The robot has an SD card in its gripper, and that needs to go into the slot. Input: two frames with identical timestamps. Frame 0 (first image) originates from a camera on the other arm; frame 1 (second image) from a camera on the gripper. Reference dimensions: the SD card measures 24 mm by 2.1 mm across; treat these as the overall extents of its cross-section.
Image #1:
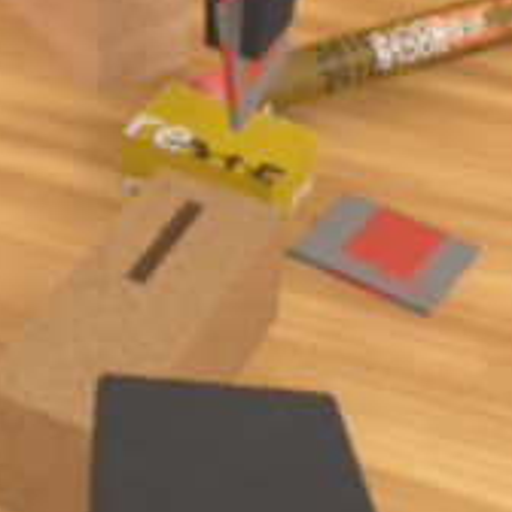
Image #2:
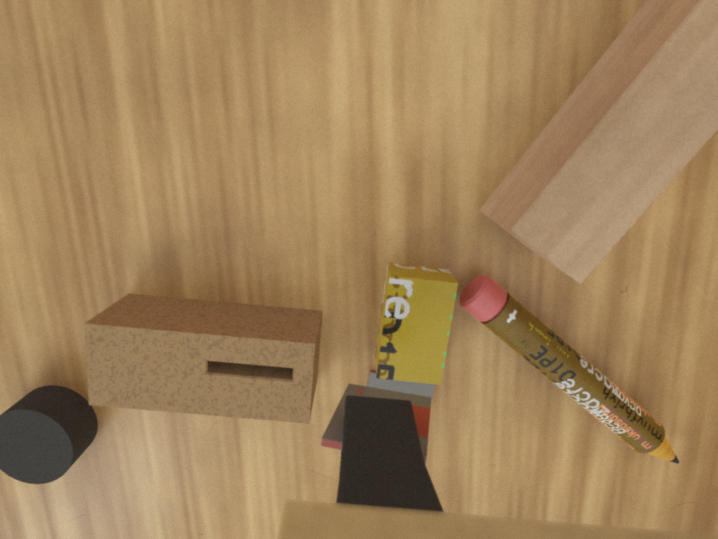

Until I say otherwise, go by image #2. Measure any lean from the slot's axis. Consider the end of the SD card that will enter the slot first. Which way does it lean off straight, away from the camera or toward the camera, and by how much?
Away from the camera, 3.3°
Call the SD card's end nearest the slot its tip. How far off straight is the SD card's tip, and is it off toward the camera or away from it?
3.3°, away from the camera
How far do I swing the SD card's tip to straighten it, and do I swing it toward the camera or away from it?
3.3°, toward the camera
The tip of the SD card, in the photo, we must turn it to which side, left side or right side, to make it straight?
left
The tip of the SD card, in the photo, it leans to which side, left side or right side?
right
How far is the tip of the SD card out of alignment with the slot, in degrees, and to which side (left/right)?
10.5 degrees, right
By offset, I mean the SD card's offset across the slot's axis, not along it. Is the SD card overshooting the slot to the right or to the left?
right
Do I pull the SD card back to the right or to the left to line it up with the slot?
left
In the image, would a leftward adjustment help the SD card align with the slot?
Yes
